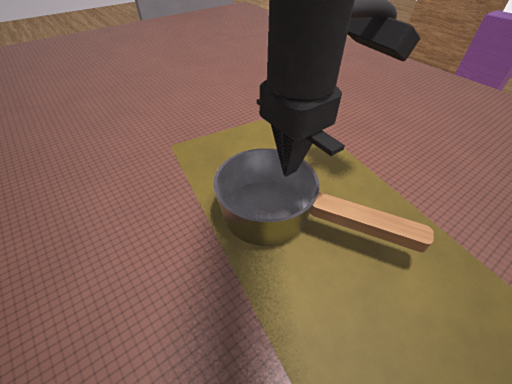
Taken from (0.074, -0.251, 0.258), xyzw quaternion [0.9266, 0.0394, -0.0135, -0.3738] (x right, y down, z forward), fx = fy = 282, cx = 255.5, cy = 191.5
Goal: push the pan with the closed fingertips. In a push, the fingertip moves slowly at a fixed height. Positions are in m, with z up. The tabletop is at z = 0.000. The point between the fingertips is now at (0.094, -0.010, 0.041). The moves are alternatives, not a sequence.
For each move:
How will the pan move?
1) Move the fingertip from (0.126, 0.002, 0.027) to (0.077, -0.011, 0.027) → It slides, and turns counterclockwise by about 25° (seen from above).
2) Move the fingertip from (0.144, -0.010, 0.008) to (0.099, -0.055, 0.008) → It slides, and turns clockwise by about 25° (seen from above).
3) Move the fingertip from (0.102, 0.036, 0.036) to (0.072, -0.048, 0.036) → It slides along with almost no turn.
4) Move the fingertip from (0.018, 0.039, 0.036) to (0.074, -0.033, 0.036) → It slides along with almost no turn.
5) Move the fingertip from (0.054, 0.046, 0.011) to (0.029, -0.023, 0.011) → It slides, and turns counterclockwise by about 40° (seen from above).
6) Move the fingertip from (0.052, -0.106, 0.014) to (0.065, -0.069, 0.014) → It slides along with almost no turn.
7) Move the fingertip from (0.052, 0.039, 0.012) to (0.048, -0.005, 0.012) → It slides, and turns counterclockwise by about 20° (seen from above).
